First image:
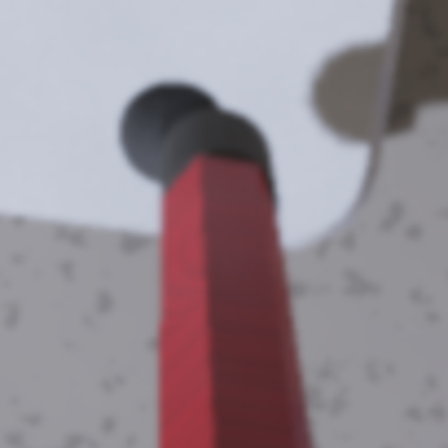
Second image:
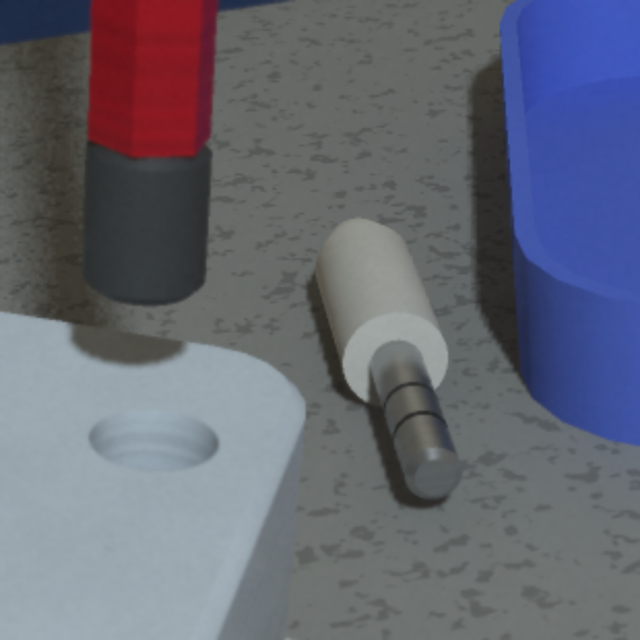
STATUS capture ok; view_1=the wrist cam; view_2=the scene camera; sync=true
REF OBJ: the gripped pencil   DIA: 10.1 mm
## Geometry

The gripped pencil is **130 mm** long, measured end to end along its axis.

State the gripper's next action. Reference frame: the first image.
Swing the gripped pencil's rear end 3° left, pivoting on its leading end. Shift the gripped pencil 0.0041 m left and 0.0024 m farther from the camera. Then push it straight in.
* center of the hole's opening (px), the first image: (173, 133)
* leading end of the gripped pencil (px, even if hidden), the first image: (215, 158)
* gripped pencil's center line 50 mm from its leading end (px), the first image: (233, 407)
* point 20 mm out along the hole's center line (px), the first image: (162, 211)
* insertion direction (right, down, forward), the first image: [0.01, -0.23, 0.97]
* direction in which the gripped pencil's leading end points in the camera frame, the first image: [-0.04, -0.22, 0.98]
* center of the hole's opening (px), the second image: (154, 440)
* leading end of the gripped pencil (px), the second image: (143, 287)
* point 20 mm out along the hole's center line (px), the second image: (167, 221)
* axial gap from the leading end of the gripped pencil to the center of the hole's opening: 0.0119 m
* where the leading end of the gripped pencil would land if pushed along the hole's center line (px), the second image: (136, 413)
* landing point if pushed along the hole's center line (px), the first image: (219, 115)

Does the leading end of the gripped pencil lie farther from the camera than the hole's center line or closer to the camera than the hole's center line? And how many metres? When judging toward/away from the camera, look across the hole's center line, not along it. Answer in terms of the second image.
farther, 0.0045 m
